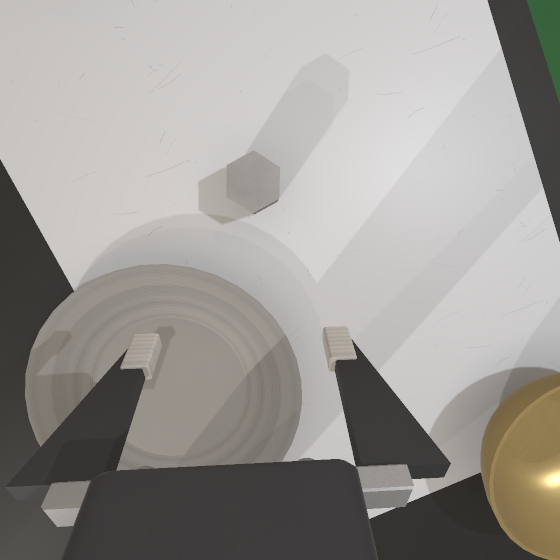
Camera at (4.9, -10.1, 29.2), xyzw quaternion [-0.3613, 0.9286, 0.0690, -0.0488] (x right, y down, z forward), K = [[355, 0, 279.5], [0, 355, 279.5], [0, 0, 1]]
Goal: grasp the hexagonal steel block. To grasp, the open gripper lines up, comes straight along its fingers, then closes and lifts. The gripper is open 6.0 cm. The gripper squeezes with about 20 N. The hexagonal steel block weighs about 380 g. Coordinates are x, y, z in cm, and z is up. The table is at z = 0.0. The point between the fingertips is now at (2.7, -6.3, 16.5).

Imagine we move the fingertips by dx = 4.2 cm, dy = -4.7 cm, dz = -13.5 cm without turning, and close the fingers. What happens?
It's held firmly, and lifts cleanly.

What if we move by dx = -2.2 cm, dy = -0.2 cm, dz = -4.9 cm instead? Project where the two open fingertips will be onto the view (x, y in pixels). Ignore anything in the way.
(224, 331) and (340, 327)

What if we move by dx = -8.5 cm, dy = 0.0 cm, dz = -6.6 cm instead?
(306, 395) and (407, 391)
